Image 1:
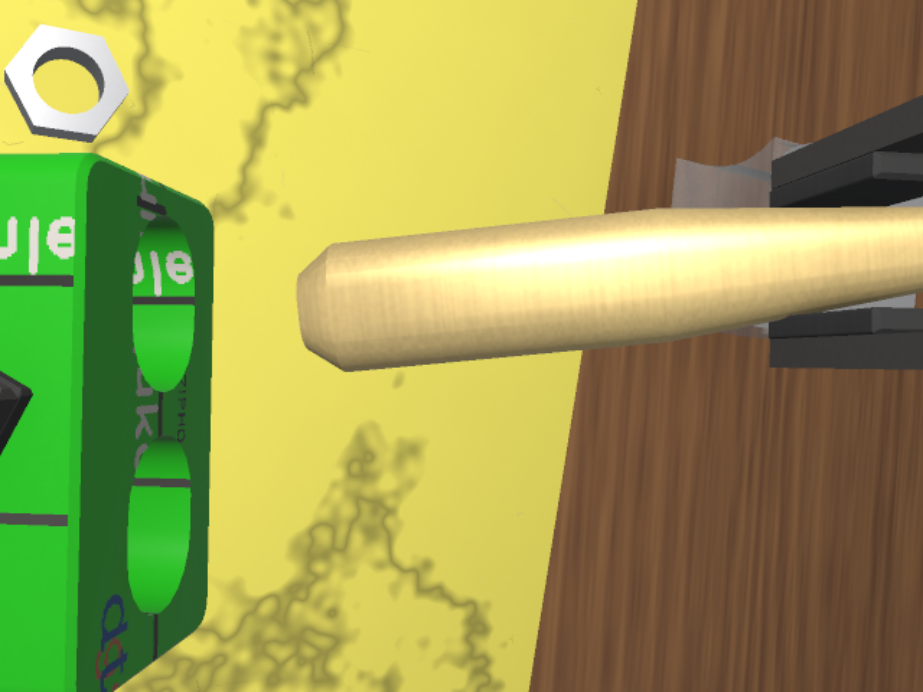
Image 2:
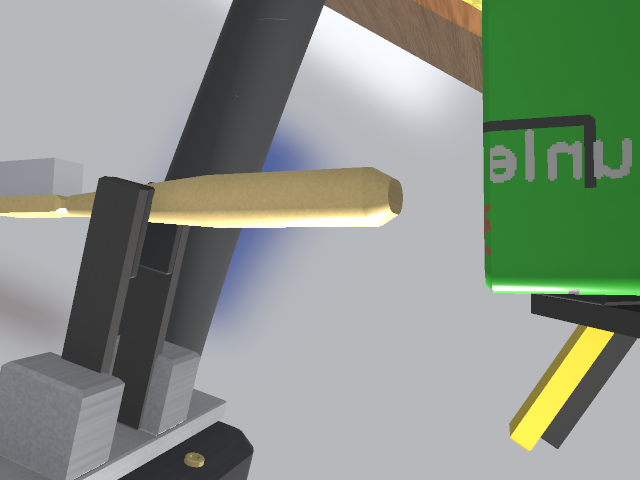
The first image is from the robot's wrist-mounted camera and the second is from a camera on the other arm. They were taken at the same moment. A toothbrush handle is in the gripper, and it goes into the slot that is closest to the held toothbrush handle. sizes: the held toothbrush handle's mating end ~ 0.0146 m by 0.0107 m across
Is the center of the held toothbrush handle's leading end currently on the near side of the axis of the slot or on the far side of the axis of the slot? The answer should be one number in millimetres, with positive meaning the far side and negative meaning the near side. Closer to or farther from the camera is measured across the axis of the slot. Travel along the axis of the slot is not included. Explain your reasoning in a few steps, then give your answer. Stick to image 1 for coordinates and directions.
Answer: Image 1: leading end at x=305, y=311, slot at x=166, y=304
Image 2: leading end at x=395, y=196, slot at x=501, y=161
Let g be the gap along the axis, d the offset away from image 1's camera, and s the offset downward in image 1
s ≈ 0.7 mm
In image 1 it looks 15.0 mm out along the axis: 0.91 g + 0.4 d = 15.0
In image 2 it looks 5.6 mm across the axis (down is positive): -0.99 d - 0.17 s = 5.6
Solving: g = 19.0 mm, d = -5.8 mm
So: -5.8
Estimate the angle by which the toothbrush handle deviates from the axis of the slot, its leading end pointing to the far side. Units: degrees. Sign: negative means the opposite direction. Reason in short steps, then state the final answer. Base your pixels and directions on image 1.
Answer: If it were straight, the toothbrush handle would be seen about 74° from end-on
It's seen about 75° from end-on
Its rear end leans 75 - 74 = 1° to the far side, so its leading end points to the near side
So: -1
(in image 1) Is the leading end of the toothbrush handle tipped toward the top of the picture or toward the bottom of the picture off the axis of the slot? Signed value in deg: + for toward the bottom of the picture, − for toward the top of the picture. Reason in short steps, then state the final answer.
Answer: Leading end at x=305, y=311
50 mm back along its center line: x=755, y=266
If it were straight, that would be at x=758, y=315
The difference has a component of 49.6 px toward the top of the picture
At about 9.26 px/mm, that's 49.6 / 9.26 = 5.4 mm
Its rear end leans asin(5.4 / 50) = 6° that way, so its leading end points toward the bottom of the picture
So: 6
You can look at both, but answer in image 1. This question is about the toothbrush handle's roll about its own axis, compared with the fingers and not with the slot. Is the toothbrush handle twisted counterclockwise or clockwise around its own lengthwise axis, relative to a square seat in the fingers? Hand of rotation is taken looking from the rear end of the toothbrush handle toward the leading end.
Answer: Counterclockwise
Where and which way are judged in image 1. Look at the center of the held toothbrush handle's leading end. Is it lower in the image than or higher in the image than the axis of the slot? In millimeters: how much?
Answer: Lower, 0.7 mm
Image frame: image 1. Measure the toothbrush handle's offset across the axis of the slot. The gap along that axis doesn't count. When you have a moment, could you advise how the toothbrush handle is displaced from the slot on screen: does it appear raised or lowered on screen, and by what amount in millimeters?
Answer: Lowered, 0.7 mm
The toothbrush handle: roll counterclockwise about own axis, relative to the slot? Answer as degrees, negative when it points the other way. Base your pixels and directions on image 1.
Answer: 5
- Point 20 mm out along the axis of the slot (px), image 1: x=326, y=305
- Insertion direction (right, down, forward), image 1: [-0.99, -0.01, 0.10]
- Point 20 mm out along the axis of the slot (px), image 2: x=391, y=166
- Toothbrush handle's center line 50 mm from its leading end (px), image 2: x=177, y=202
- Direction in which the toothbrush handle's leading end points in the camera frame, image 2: [0.91, 0.00, -0.42]
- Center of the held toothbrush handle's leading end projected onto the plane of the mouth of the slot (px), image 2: x=501, y=193
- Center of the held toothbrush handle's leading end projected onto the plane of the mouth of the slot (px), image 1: x=144, y=310
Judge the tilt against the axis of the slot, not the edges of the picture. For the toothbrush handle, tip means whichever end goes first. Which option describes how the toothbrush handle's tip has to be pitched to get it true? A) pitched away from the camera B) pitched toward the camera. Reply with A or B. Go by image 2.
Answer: A
